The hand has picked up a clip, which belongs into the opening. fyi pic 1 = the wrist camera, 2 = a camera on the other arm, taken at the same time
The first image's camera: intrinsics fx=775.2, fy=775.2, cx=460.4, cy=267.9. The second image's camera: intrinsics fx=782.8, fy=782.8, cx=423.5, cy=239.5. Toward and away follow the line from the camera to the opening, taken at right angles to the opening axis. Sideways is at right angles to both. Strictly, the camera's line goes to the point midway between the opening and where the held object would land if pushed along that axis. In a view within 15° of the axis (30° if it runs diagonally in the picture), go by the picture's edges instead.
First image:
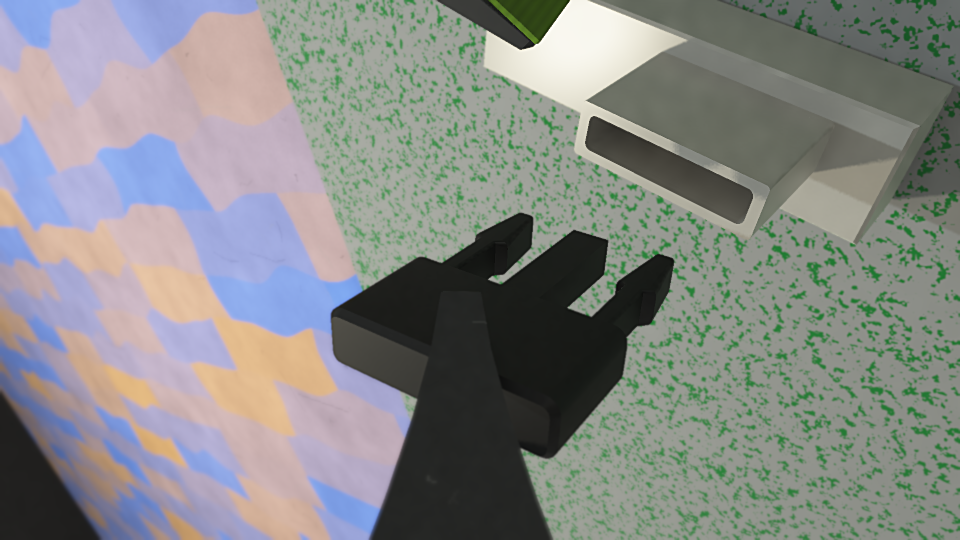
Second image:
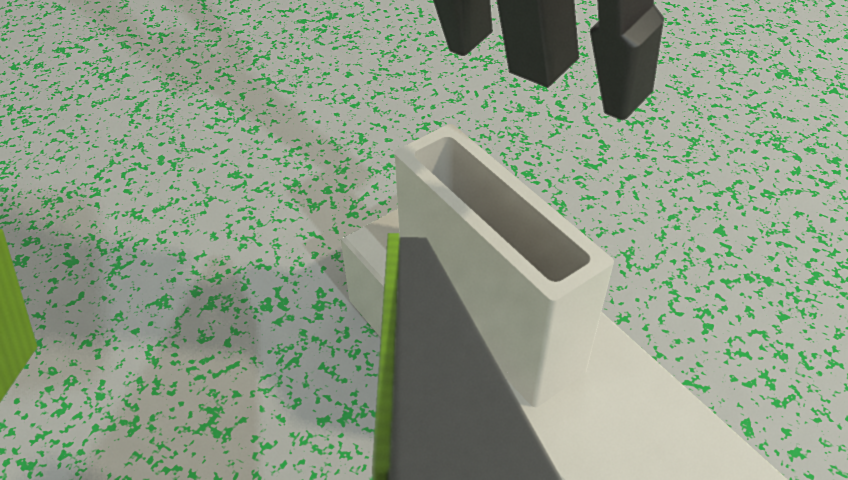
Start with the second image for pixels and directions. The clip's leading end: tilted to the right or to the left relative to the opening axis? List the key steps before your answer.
Leading end at [544, 68]
10 mm back along its center line: [536, 6]
If it were straight, that would be at [551, 2]
The difference has a component of 15.3 px to the left
At about 7.99 px/mm, that's 15.3 / 7.99 = 1.9 mm
Its tail end leans asin(1.9 / 10) = 11° that way, so its leading end points to the right
Answer: Right
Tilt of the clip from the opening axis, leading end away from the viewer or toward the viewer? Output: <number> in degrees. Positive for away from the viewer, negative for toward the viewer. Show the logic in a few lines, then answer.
Leading end at [544, 68]
10 mm back along its center line: [536, 6]
If it were straight, that would be at [551, 2]
The difference has a component of 2.9 px toward the viewer
At about 4.3 px/mm, that's 2.9 / 4.3 = 0.7 mm
Its tail end leans asin(0.7 / 10) = 4° that way, so its leading end points away from the viewer
Answer: 4
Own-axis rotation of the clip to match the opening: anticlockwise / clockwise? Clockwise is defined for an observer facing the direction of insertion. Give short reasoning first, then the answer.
Across its leading end, its midline runs from [462, 37] to [640, 105]
Matched to the opening, that would run from [475, 27] to [625, 117]
So it's rolled about 10° anticlockwise
Answer: Clockwise
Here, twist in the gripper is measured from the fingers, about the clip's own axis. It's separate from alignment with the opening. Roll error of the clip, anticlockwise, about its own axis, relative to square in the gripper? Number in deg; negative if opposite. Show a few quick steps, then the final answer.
Across its leading end, its midline runs from [462, 37] to [640, 105]
Square in the fingers, that would run from [469, 31] to [632, 111]
So it's rolled about 6° anticlockwise
Answer: 6
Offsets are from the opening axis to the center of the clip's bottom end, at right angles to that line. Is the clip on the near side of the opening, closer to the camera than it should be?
No
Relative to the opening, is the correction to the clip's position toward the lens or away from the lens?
Toward the lens
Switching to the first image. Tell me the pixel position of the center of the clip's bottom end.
[590, 251]
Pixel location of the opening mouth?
[663, 168]
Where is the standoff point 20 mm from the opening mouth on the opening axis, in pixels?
[603, 216]
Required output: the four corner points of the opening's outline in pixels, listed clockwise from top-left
[590, 113], [755, 191], [741, 226], [583, 147]
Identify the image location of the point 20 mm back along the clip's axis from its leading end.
[532, 298]
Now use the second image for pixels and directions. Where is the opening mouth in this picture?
[496, 203]
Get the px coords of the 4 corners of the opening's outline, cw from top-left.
[410, 153], [448, 134], [594, 259], [554, 285]
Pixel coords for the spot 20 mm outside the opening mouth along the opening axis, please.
[504, 98]
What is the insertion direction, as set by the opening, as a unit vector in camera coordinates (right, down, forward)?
[0.02, 0.67, 0.74]
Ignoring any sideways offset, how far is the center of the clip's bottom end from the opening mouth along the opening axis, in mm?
22.0 mm
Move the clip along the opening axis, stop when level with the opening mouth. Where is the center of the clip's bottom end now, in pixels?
[530, 184]
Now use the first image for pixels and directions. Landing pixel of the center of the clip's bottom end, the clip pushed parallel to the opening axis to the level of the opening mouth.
[654, 196]
